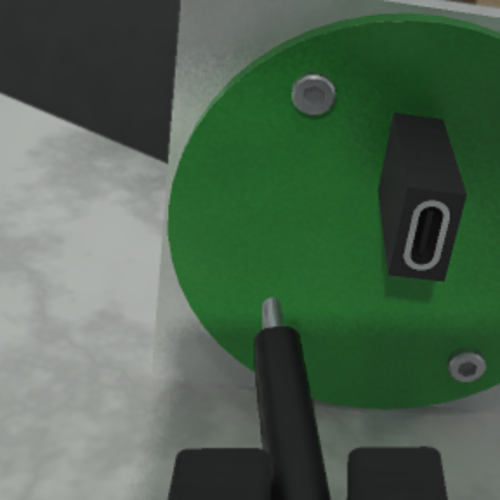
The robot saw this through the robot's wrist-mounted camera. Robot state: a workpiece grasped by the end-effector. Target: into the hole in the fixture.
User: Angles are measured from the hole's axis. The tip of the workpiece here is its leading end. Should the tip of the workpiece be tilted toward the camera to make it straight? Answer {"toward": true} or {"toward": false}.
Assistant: {"toward": false}

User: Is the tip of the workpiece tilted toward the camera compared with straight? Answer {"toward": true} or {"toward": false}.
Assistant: {"toward": true}

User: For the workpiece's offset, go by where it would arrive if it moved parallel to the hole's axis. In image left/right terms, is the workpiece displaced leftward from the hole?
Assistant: Yes

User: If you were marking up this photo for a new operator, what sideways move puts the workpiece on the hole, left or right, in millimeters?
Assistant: Right, 20.5 mm

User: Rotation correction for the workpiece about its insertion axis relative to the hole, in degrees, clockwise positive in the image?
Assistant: +8.2

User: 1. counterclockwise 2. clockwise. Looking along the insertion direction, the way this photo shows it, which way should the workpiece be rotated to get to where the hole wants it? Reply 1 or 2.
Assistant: 2

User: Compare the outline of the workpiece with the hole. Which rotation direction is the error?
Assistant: Counterclockwise

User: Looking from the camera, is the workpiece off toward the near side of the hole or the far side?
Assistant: Far side

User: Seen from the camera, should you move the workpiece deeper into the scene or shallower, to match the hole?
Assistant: Shallower

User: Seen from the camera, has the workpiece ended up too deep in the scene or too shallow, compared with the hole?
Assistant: Too deep

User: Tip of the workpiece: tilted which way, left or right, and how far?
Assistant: 8.4° to the left
